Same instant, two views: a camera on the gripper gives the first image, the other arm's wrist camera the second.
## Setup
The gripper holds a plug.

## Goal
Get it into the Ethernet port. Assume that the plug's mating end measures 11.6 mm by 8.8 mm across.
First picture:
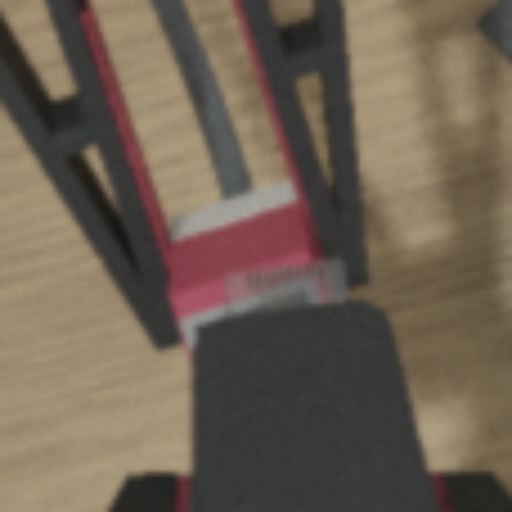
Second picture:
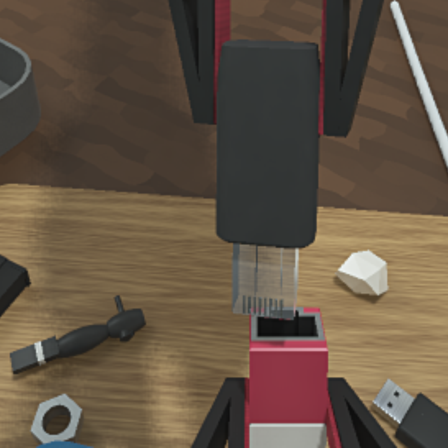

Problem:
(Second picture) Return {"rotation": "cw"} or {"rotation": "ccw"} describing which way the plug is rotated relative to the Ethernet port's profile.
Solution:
{"rotation": "cw"}
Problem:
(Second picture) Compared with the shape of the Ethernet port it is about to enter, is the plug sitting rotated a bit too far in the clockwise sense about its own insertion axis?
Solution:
Yes
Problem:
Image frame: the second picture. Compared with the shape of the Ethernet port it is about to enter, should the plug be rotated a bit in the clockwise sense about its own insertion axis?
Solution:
No
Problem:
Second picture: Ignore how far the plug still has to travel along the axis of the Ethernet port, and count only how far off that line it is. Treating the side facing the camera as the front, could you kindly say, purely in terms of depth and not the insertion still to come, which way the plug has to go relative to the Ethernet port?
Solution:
Toward the back
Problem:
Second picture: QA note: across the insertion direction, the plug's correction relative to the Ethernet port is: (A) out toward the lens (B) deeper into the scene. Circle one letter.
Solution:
B
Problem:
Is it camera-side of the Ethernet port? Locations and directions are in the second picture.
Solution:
Yes.
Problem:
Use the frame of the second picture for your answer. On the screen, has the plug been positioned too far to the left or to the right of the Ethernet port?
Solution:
It has been positioned too far to the left.
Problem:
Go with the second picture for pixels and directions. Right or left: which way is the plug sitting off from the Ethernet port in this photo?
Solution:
left
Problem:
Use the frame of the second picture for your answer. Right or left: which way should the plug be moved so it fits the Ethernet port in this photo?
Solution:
right
